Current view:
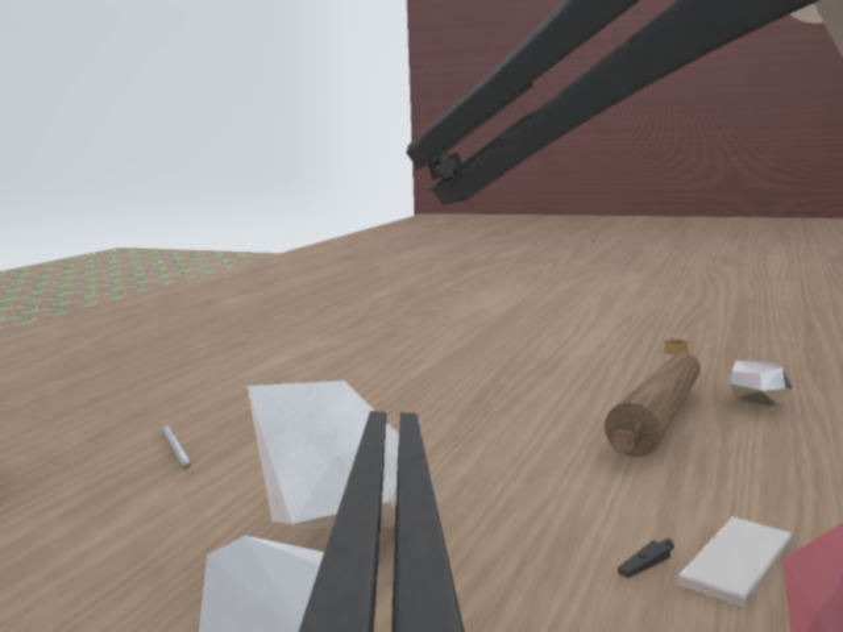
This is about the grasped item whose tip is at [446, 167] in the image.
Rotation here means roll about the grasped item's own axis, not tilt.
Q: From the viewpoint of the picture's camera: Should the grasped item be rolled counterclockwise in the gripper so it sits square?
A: yes
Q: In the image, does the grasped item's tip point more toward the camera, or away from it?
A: toward
